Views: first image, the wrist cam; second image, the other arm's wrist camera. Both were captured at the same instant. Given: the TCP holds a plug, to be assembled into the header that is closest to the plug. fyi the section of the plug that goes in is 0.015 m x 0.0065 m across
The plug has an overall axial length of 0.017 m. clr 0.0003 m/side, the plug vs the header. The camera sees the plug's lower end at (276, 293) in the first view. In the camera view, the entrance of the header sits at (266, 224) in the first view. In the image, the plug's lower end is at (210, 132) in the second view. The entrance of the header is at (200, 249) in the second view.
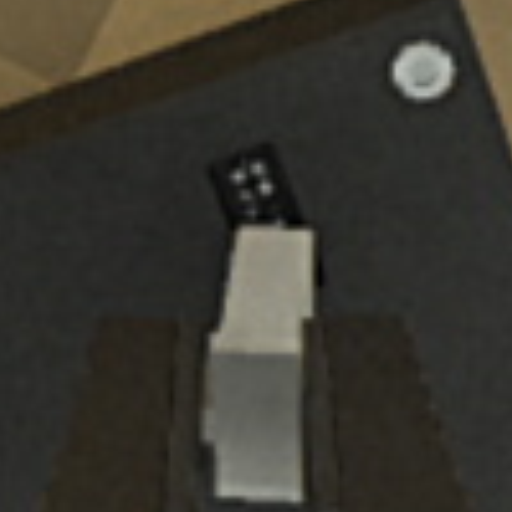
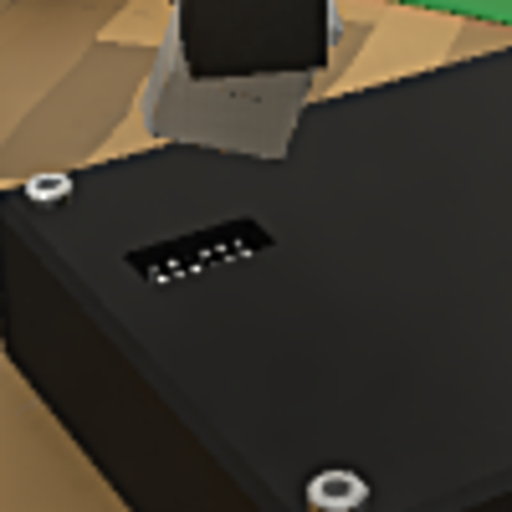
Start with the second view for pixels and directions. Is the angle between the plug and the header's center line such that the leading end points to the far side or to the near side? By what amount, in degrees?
5° to the far side
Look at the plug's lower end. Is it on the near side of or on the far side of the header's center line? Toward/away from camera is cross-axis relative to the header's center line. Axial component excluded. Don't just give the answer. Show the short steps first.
The second view: leading end at (210, 132), header at (200, 249)
The first view: leading end at (276, 293), header at (266, 224)
Let g be the gap along the axis, d the offset away from the second view's camera, and s the offset to the right in the second view
s ≈ 1.7 mm
In the second view it looks 12.2 mm out along the axis: 0.85 g + 0.53 d = 12.2
In the first view it looks 0.7 mm across the axis (right is positive): 0.99 d - 0.13 s = 0.7
Solving: g = 13.8 mm, d = 0.9 mm
Answer: far side
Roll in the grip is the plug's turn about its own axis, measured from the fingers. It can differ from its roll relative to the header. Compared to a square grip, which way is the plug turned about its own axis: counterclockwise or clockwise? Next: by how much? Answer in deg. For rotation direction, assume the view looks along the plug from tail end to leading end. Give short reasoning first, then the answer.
Across its leading end, its midline runs from (142, 119) to (277, 145)
Square in the fingers, that would run from (141, 118) to (278, 146)
So it's rolled about 1° counterclockwise
Answer: 1° counterclockwise
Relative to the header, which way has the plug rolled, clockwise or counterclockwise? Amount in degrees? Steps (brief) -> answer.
Across its leading end, its midline runs from (142, 119) to (277, 145)
Matched to the header, that would run from (148, 133) to (270, 130)
So it's rolled about 20° clockwise
Answer: 20° clockwise
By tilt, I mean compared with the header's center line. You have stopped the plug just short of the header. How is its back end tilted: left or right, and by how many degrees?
Right, 20°
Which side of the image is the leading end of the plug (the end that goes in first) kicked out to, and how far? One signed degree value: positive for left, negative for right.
20°
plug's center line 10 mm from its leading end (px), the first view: (265, 368)
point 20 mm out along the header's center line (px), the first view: (269, 299)
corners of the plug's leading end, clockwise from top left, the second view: (139, 101), (273, 128), (282, 163), (144, 136)
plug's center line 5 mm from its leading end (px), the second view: (225, 93)
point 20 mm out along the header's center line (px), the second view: (192, 84)
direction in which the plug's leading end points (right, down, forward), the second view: [-0.35, 0.80, 0.49]
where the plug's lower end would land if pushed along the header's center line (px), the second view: (215, 243)
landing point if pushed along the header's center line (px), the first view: (274, 241)
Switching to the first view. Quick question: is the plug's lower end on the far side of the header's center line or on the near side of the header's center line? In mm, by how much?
1.8 mm to the far side
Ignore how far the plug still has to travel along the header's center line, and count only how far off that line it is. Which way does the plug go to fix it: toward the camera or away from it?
Toward the camera, 1.8 mm.
